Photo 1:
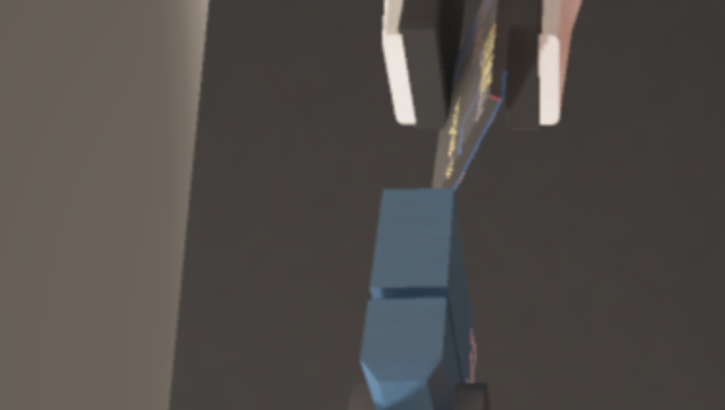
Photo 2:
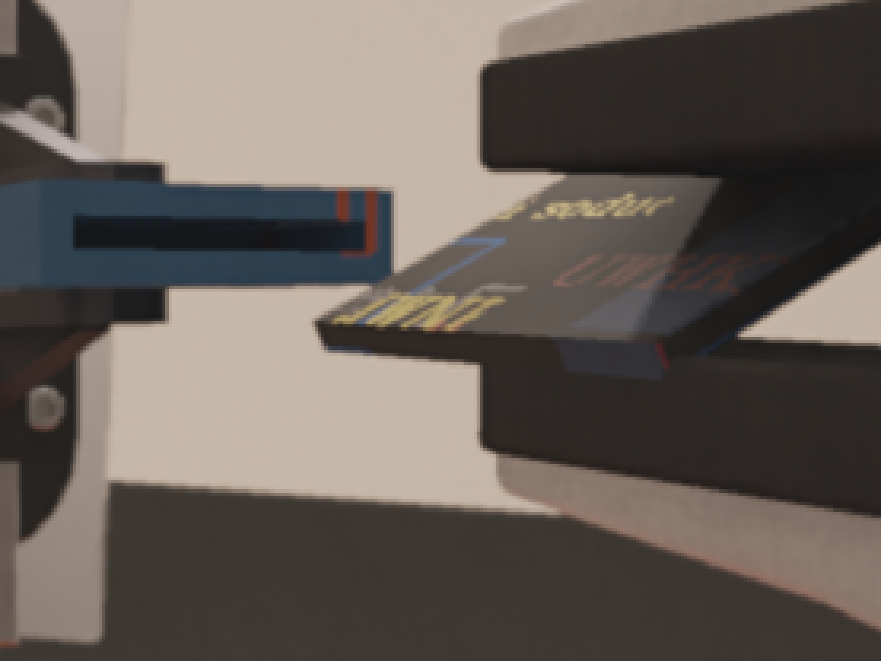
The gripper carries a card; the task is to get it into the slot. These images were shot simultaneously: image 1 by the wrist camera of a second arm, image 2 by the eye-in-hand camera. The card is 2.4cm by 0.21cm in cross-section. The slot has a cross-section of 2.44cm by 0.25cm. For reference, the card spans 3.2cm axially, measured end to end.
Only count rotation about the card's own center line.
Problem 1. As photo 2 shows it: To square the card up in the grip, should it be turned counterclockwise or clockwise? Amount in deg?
Clockwise, 26°
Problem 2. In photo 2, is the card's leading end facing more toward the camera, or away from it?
Away
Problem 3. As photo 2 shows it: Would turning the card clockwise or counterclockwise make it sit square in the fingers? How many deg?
Clockwise, 26°
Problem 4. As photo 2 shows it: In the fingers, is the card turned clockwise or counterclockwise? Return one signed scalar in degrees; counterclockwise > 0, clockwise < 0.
26
